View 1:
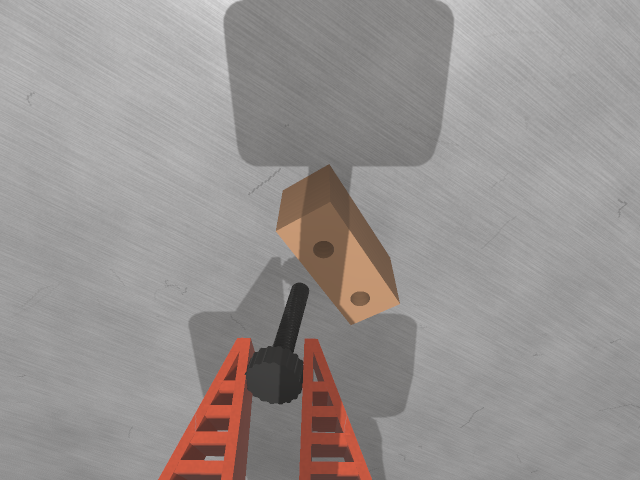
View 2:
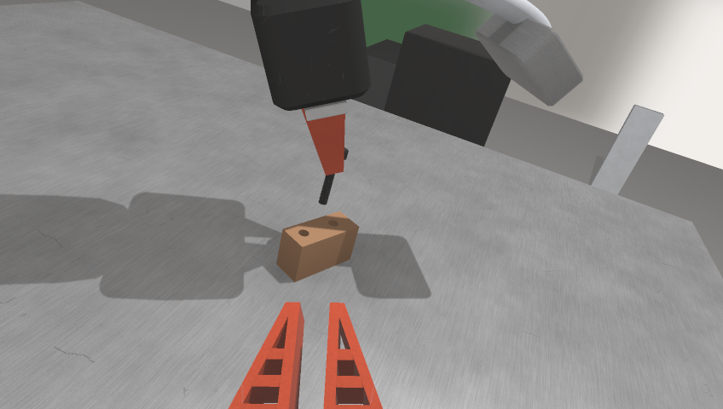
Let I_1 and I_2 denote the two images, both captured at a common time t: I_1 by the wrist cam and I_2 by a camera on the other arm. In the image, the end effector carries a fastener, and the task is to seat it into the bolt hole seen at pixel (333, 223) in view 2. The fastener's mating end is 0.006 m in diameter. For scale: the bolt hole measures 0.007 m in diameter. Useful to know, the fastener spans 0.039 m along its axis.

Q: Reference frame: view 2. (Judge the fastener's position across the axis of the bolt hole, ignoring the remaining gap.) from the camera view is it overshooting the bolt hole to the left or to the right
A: to the left
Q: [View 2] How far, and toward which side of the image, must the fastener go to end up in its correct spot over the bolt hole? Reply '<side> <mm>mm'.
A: right 10.0mm
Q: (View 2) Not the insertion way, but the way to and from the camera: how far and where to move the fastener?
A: 4.8 mm closer to the camera
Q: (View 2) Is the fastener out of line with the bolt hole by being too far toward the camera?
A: No
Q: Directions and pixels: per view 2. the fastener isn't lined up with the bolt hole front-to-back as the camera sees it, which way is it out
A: back, away from the camera
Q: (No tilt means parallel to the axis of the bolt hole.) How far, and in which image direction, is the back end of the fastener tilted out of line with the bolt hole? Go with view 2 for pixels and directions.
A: 2° to the right
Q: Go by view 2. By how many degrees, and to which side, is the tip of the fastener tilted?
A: 2° to the left
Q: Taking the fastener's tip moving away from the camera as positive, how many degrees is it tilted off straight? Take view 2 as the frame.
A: -8°
